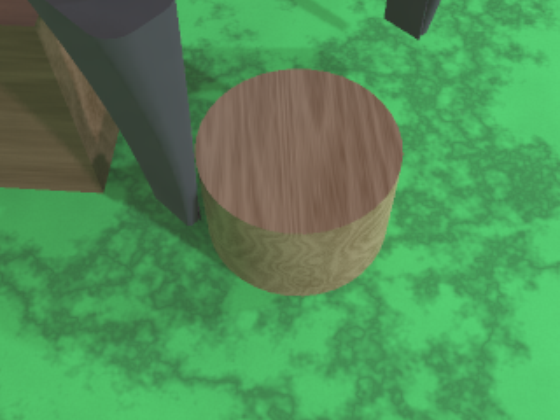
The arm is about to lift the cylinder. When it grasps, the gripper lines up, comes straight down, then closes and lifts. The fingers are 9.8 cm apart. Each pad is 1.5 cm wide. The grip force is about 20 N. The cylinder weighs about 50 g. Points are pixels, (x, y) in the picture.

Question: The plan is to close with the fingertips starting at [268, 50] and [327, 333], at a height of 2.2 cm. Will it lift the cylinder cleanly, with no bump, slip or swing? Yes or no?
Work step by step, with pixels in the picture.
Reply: Way in: clear.
The fingers overlap it by 1.3 cm from their tips.
Width at the pads: 5.4 cm
Once gripped, the pads press on it head-on.
Weight: about 50 g
Center of mass: [297, 183], 0.1 cm horizontally from the middle of where it's gripped
The pads can hold that.
Answer: Yes
